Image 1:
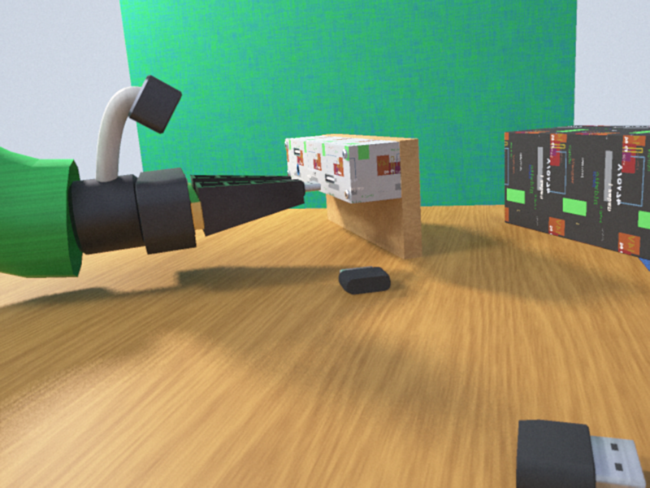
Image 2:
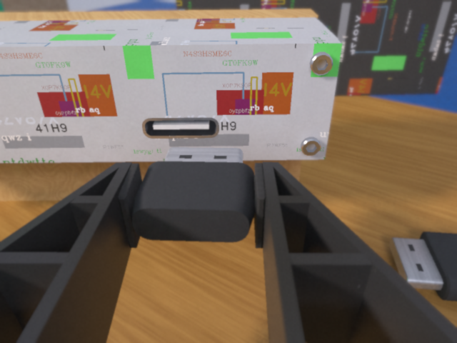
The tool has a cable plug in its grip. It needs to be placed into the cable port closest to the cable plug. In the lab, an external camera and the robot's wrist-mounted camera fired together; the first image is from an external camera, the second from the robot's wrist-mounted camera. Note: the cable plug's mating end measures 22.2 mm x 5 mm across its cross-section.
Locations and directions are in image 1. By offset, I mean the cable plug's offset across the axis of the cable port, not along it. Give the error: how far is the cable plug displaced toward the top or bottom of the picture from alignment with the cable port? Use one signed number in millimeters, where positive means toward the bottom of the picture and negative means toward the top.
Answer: +3.9 mm
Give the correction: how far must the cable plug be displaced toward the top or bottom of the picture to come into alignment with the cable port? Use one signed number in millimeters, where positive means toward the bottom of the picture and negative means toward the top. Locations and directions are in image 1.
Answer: -3.9 mm
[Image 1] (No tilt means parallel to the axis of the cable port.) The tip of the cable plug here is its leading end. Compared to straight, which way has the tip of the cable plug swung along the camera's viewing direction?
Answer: Toward the camera
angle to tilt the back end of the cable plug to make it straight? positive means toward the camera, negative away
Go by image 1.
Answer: +3.4°
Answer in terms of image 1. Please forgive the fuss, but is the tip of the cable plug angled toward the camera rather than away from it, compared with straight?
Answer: Yes
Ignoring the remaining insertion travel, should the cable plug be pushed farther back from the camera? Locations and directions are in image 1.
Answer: Yes.
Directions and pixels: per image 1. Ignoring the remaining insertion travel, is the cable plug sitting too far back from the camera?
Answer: No.
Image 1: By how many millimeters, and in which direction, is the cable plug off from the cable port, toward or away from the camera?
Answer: 7.9 mm toward the camera
